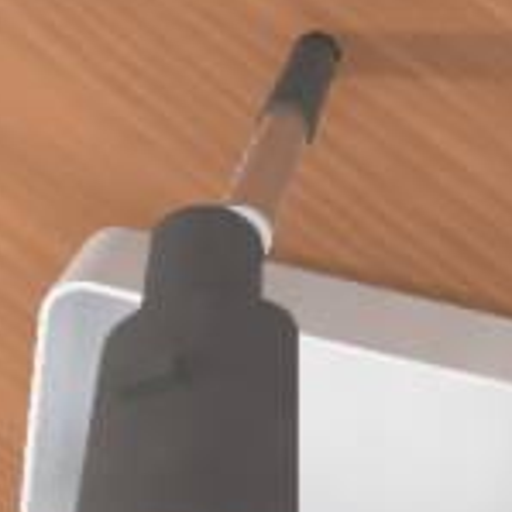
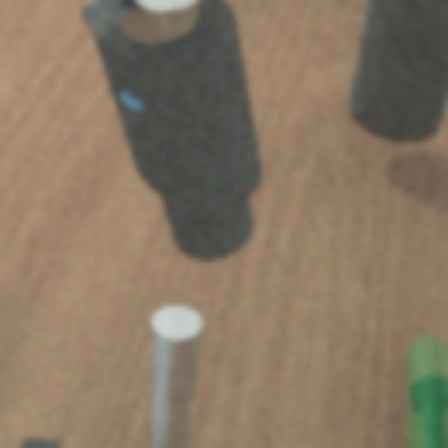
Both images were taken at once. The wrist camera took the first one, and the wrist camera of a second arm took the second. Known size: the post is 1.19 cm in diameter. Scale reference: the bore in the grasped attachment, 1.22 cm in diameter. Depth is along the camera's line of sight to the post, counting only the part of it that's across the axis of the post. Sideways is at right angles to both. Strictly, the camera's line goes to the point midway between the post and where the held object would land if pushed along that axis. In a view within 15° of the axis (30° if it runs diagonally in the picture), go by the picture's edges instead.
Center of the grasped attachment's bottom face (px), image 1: [207, 247]
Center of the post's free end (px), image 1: [240, 235]
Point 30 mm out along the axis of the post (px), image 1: [210, 306]
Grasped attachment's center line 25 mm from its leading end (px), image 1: [197, 359]
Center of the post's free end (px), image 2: [177, 322]
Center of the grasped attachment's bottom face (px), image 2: [213, 228]
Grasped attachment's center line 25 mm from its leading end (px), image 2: [194, 154]
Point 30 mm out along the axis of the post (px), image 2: [183, 221]
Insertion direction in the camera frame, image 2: [-0.10, 0.73, 0.68]
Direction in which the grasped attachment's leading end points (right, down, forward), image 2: [0.12, 0.53, 0.84]
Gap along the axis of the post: 24.8 mm
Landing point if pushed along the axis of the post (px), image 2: [205, 310]
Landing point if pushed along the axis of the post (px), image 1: [232, 193]
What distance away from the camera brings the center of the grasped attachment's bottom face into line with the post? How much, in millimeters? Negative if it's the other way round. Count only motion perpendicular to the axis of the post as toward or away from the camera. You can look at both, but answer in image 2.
-5.1
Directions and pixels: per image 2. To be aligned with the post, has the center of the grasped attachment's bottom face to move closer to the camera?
Yes
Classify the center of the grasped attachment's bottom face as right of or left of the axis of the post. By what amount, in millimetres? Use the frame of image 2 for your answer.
6.7 mm right
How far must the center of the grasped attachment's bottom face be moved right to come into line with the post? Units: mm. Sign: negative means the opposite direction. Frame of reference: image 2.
-6.7
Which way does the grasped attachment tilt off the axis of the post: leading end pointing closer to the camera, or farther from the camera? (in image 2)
Farther
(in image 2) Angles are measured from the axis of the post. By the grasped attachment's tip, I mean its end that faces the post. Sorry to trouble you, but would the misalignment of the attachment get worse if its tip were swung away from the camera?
Yes
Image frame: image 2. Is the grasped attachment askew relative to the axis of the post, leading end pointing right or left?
Right
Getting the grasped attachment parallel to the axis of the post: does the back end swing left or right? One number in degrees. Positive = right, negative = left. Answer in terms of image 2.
12.5
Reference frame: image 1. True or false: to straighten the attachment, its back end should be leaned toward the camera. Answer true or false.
true
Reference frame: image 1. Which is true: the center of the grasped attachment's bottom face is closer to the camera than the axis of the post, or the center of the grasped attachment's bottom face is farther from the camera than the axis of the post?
Closer
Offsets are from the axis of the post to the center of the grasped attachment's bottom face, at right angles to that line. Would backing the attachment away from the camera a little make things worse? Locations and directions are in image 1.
No
